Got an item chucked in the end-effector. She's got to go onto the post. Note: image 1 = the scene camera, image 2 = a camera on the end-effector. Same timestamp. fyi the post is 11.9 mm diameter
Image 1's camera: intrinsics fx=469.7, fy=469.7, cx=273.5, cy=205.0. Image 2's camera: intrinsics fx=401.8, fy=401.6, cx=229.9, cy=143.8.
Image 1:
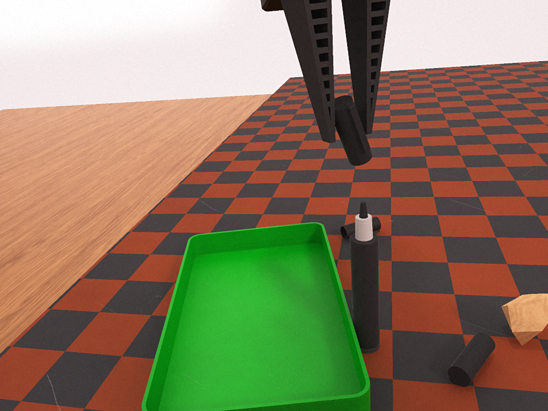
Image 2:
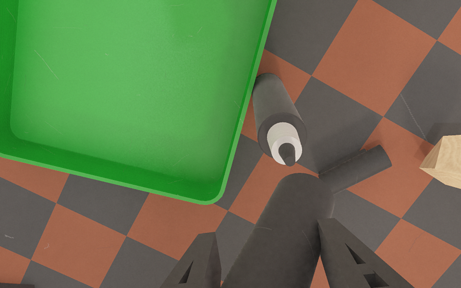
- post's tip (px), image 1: [363, 202]
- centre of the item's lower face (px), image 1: [360, 158]
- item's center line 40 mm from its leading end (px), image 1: [341, 105]
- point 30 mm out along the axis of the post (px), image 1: [362, 159]
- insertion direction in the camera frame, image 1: [0.10, 0.91, 0.41]
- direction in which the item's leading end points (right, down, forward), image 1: [0.40, 0.72, 0.57]
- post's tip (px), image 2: [290, 161]
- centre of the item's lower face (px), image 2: [304, 198]
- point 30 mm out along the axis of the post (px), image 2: [303, 204]
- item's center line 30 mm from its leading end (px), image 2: [269, 281]
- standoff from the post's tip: 30.3 mm
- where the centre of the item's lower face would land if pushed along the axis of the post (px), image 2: [290, 156]
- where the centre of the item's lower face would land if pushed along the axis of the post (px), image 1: [361, 201]
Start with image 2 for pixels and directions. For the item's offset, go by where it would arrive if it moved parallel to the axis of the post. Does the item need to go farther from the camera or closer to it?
Farther from the camera, by 1.8 mm.
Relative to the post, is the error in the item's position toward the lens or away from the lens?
Toward the lens
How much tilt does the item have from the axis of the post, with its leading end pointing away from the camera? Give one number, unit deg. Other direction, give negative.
0
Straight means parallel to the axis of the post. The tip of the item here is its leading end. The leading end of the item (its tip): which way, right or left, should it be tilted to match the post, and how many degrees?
Left, 22°
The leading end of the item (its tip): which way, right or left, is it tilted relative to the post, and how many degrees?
Right, 22°
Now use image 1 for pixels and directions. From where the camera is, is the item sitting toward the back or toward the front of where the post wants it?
back
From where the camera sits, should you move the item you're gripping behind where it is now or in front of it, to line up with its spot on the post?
In front
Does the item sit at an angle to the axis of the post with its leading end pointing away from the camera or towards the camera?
away
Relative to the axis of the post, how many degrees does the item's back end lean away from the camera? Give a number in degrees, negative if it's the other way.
-16
